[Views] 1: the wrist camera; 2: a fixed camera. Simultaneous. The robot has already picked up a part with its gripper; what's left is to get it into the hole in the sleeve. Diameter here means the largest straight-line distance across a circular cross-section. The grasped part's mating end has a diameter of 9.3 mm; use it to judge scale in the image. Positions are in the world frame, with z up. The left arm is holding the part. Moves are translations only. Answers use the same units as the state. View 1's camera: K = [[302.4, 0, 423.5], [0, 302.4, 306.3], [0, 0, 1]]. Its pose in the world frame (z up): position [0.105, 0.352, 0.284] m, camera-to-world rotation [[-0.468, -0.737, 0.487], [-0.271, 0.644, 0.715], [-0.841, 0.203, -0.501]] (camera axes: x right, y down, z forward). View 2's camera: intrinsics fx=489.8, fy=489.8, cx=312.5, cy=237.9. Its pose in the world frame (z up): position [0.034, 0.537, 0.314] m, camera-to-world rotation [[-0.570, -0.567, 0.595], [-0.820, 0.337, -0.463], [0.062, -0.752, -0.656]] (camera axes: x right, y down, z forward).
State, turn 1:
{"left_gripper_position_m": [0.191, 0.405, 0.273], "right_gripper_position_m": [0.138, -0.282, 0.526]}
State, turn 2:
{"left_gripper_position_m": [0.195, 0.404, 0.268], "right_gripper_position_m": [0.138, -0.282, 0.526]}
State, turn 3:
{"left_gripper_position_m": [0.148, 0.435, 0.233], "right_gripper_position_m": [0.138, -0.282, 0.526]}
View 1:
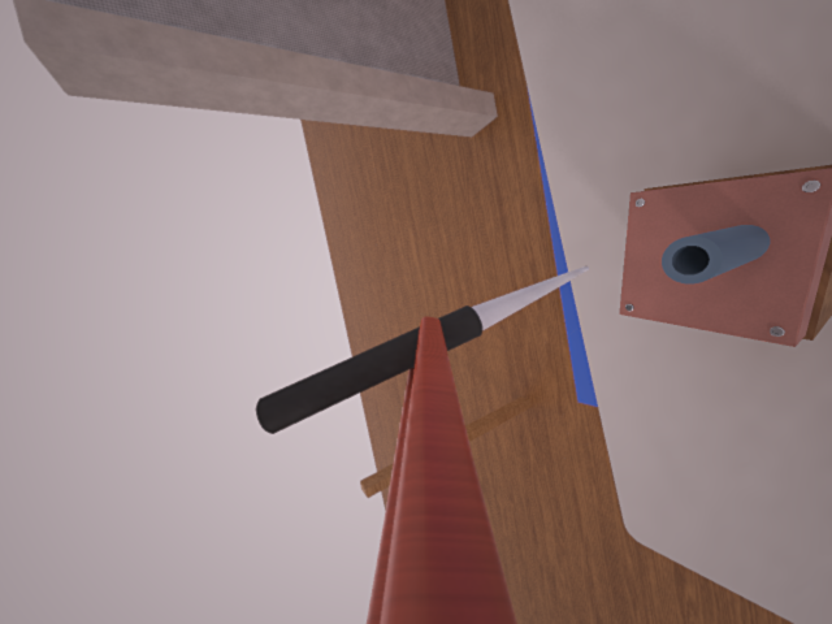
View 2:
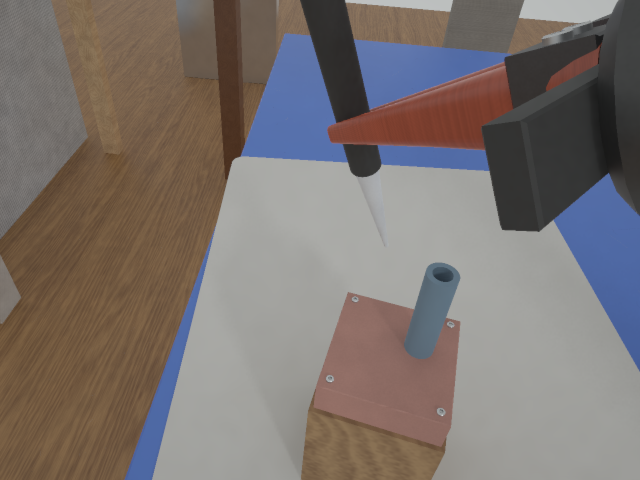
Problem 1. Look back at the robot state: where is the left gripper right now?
[0.148, 0.435, 0.233]
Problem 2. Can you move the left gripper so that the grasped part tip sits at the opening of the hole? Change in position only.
[-0.020, -0.019, -0.011]
